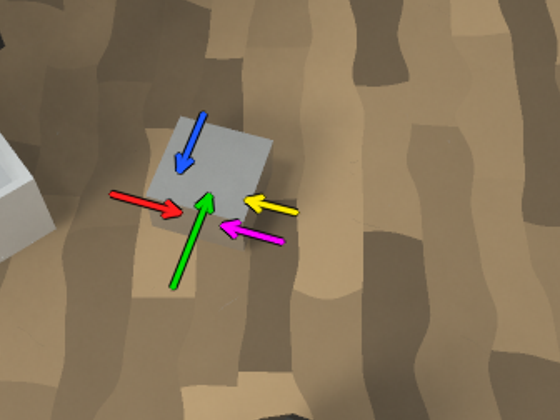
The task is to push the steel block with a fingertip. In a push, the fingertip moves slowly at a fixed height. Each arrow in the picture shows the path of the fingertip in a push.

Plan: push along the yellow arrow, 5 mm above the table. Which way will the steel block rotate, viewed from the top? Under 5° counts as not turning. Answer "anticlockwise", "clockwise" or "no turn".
no turn

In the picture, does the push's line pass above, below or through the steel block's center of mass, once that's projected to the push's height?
Through it

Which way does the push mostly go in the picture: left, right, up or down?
left

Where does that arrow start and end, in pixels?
From (296, 212) to (247, 200)
